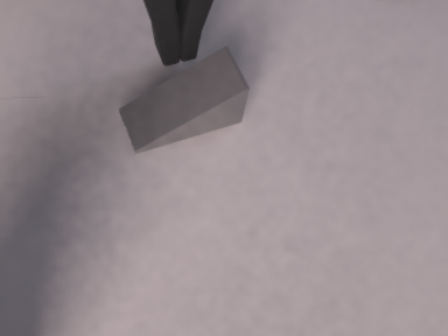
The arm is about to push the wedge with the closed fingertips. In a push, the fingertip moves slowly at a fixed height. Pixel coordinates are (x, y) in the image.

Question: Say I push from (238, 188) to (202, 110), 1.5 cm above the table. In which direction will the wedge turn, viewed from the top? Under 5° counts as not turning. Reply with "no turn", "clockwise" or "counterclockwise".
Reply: no turn
